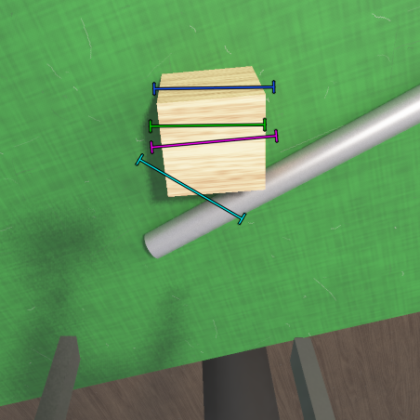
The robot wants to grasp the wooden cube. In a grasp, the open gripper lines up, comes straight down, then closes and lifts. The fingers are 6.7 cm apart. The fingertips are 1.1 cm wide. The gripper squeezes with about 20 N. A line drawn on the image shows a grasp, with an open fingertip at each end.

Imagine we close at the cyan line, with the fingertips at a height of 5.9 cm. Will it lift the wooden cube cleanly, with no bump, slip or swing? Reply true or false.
false
